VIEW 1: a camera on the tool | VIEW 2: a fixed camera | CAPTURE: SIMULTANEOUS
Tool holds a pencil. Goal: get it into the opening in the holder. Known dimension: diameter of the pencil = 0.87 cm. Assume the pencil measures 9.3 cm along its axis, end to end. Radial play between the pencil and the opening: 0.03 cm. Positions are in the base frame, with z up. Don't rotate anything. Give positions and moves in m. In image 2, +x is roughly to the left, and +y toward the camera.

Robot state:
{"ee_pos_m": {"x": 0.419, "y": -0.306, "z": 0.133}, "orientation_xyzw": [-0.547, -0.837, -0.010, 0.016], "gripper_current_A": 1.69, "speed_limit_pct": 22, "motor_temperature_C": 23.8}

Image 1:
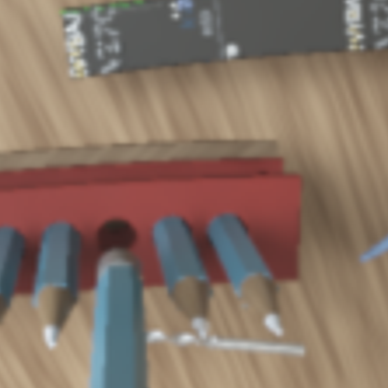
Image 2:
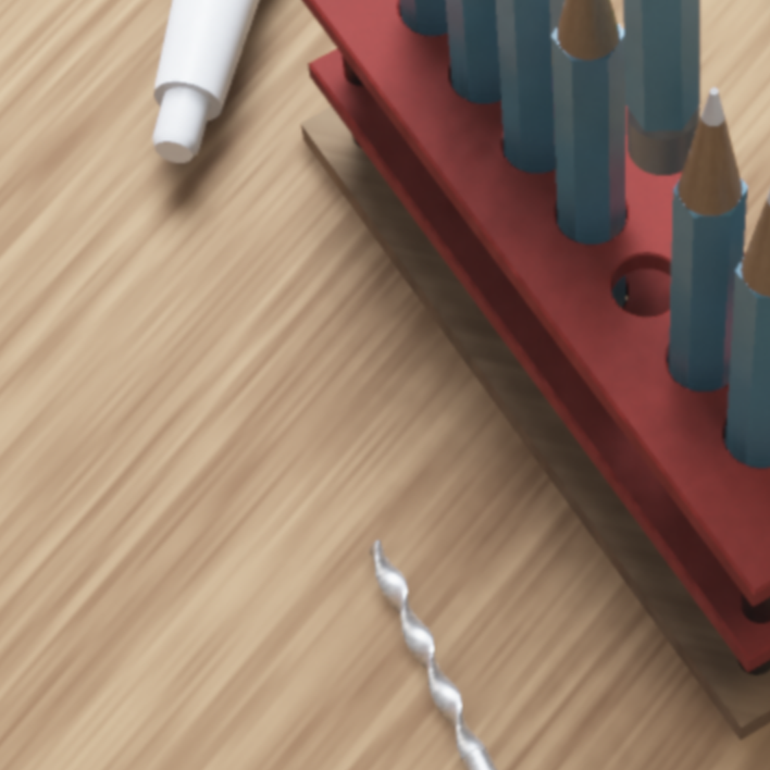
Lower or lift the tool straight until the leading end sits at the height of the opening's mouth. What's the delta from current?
{"x": 0.000, "y": 0.000, "z": -0.028}
